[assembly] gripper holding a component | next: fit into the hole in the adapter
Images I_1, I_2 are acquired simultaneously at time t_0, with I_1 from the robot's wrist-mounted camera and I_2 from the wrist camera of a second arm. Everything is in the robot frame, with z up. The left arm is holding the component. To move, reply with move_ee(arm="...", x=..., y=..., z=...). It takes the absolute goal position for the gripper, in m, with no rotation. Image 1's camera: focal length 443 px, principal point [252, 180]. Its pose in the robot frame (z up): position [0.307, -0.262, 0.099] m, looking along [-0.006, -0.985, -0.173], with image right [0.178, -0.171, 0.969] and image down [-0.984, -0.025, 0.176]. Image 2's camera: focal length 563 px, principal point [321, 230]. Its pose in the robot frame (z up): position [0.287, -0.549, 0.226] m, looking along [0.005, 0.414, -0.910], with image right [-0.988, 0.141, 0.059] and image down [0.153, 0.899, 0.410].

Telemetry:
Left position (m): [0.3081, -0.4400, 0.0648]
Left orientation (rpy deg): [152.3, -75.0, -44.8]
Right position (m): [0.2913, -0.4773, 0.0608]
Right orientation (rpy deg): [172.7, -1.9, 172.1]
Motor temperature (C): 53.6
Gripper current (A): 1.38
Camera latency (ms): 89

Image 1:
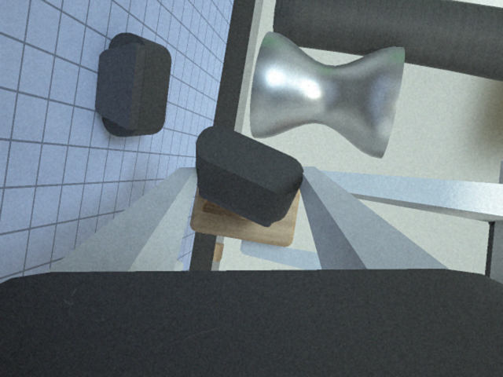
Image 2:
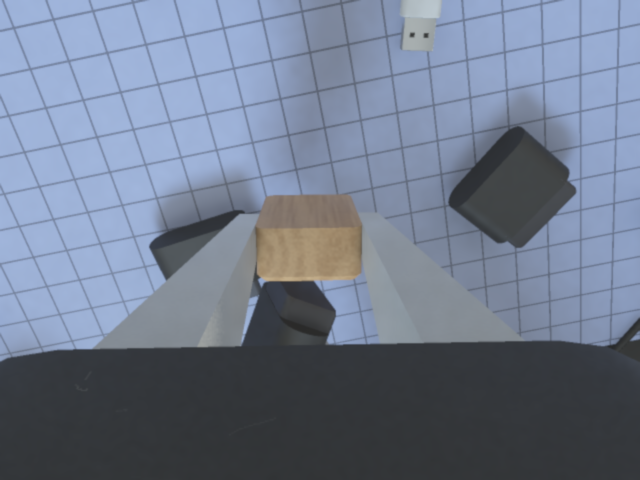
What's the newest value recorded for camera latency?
89 ms
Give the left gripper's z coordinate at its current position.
0.0648 m
